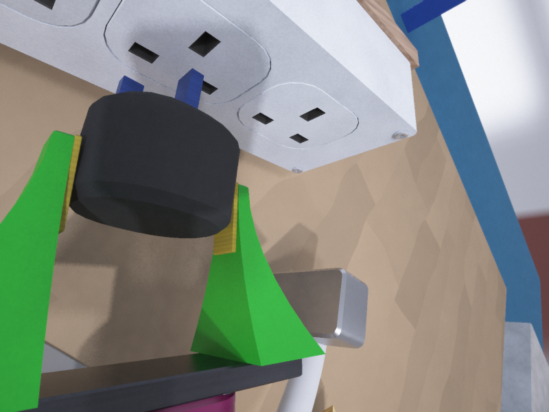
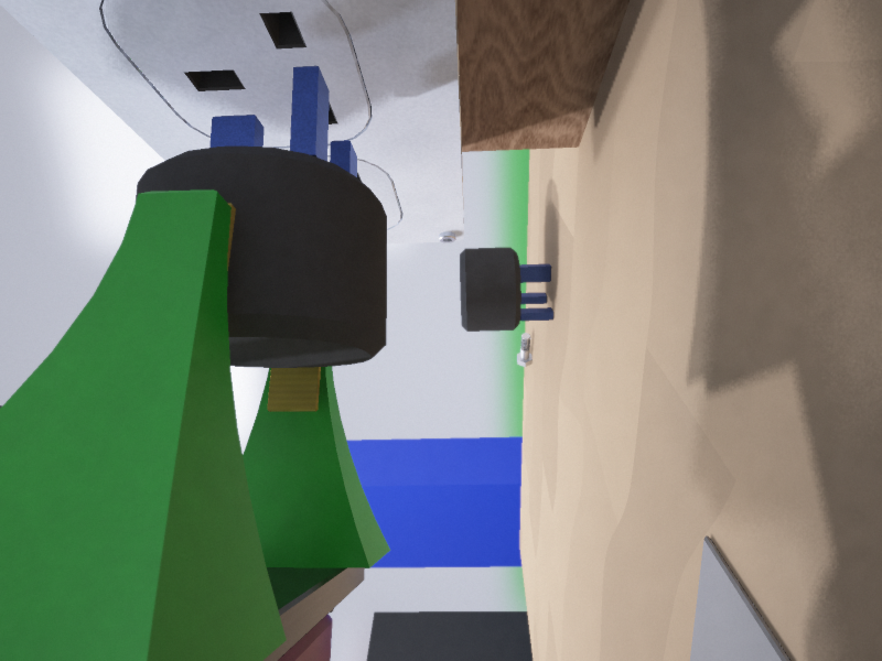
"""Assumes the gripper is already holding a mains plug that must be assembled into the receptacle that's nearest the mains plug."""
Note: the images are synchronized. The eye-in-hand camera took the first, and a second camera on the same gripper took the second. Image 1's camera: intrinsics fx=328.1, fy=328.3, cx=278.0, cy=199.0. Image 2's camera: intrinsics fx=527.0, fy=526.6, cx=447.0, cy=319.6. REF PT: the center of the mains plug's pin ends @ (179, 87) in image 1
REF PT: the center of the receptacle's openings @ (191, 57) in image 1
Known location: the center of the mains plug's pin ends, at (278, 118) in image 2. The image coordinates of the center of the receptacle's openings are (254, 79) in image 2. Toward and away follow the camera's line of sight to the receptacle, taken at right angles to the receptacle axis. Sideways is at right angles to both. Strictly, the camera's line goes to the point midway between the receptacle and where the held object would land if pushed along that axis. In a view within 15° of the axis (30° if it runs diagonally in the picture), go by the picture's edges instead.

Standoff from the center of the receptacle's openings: 8.6 mm

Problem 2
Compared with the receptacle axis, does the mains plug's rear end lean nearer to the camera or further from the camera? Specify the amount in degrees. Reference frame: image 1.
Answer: 1° nearer

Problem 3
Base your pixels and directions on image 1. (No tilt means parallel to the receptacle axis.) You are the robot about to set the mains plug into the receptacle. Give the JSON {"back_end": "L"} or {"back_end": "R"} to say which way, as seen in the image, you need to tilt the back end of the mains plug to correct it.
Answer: {"back_end": "R"}

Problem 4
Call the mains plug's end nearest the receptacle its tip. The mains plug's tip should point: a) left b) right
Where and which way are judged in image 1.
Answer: a

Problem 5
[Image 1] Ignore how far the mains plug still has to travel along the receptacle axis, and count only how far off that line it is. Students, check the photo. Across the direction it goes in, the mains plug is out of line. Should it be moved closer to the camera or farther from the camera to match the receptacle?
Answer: Closer
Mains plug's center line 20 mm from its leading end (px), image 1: (166, 143)
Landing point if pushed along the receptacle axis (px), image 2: (281, 78)
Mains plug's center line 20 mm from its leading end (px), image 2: (273, 220)
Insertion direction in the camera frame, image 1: [0.04, -0.95, 0.31]

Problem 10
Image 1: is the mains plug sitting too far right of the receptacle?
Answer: no

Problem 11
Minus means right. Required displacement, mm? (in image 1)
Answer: -2.2 mm
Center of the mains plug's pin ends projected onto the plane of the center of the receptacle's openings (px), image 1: (182, 64)
